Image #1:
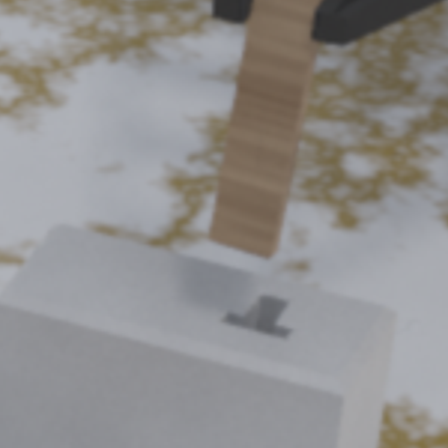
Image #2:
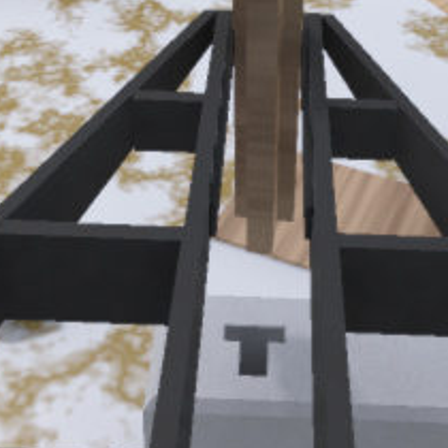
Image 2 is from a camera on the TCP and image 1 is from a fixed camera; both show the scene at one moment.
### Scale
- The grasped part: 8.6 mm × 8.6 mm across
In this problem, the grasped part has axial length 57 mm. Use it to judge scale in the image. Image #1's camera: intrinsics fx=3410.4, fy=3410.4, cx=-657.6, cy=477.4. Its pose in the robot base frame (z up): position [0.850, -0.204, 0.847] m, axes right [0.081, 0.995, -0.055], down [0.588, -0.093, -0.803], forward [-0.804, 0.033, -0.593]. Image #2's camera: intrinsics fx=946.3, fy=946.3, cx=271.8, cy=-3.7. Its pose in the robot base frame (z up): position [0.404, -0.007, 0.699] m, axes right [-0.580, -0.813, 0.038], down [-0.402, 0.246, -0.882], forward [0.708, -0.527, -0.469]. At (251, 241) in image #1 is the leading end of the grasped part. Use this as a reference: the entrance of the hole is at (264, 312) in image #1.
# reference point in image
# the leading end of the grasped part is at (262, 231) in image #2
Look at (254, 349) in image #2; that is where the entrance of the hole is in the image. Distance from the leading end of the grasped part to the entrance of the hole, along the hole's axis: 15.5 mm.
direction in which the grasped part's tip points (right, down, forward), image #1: [-0.04, 0.87, 0.49]
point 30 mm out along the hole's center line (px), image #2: (260, 187)
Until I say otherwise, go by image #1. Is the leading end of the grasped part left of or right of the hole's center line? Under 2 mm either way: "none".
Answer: left
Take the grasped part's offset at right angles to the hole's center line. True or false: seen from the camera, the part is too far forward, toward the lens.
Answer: True
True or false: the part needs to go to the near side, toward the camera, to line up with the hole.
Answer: False
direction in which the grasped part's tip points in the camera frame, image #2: [-0.02, 0.80, 0.60]
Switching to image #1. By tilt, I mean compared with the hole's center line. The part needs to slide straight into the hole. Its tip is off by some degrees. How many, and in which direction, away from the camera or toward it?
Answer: 8.3 degrees, toward the camera.
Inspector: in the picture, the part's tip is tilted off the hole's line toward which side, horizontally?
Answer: Left
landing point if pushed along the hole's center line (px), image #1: (239, 340)
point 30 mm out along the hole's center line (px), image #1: (288, 117)
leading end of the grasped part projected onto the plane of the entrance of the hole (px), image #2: (259, 309)
